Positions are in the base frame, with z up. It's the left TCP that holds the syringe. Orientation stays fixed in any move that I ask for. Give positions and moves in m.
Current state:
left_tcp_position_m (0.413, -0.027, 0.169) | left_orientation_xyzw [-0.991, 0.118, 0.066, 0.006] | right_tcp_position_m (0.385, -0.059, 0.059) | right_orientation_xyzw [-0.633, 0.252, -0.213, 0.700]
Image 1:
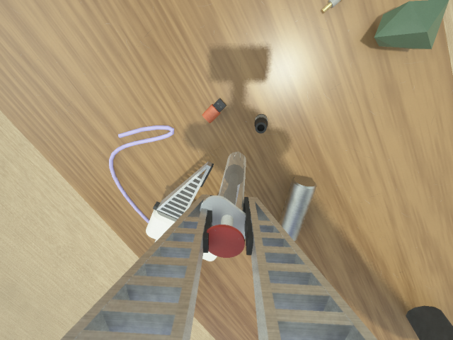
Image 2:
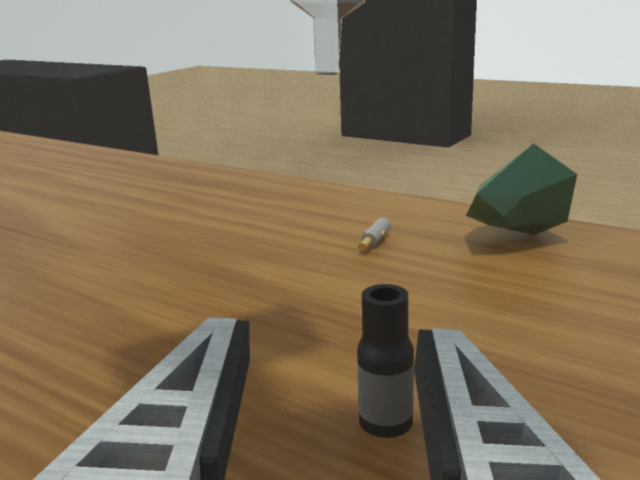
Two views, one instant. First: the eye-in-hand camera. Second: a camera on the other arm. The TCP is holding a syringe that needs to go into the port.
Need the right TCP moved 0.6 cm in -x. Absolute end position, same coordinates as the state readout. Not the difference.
(0.379, -0.059, 0.059)

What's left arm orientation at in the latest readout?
[-0.991, 0.118, 0.066, 0.006]
